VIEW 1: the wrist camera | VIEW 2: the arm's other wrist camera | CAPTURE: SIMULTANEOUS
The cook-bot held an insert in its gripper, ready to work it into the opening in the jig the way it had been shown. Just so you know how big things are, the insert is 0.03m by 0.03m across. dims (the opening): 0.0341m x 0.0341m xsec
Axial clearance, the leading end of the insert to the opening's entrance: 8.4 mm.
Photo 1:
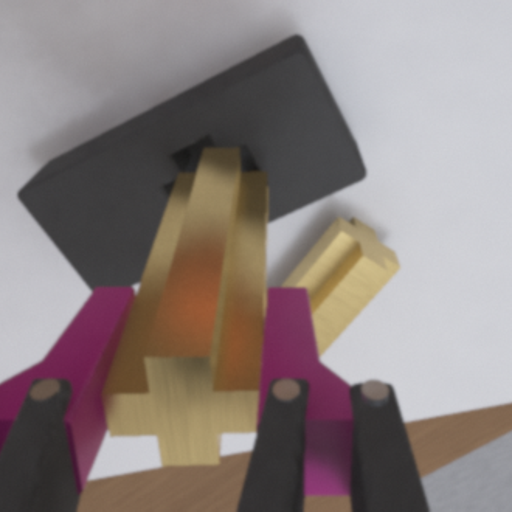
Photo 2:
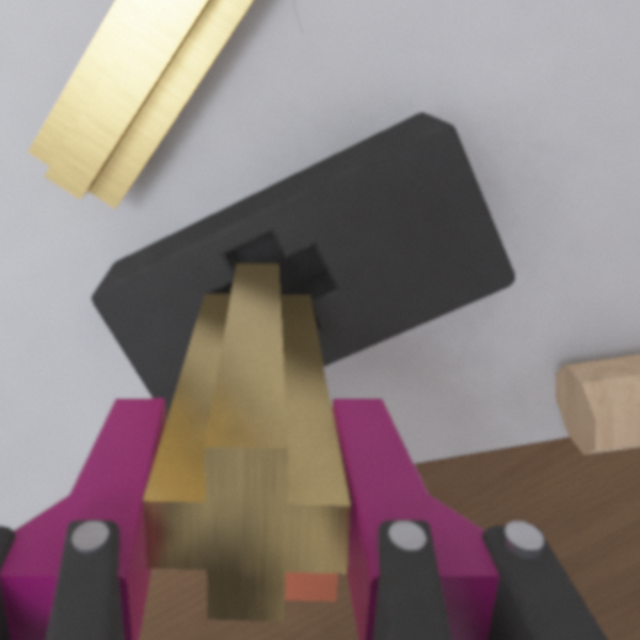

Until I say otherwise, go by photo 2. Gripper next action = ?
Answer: Swing the insert's back end 3 degrees to the far side, pivoting on its tip. Roll it 27 degrees counterclockwise, as seen from its back end. Move the insert 0.5 cm right and 0.3 cm to the near side. Then push it straight in.
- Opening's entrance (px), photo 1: (213, 185)
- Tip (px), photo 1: (224, 187)
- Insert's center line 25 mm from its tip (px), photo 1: (216, 228)
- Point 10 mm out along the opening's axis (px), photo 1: (210, 197)
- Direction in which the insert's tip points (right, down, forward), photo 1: [-0.03, -0.42, 0.91]
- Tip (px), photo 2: (257, 314)
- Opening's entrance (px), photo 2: (273, 292)
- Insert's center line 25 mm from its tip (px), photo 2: (255, 351)
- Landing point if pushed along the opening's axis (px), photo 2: (257, 302)
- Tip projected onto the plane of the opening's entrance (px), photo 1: (226, 176)

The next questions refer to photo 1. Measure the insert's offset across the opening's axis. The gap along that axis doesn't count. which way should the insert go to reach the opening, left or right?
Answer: left

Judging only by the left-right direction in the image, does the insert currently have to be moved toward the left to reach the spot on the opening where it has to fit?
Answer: Yes
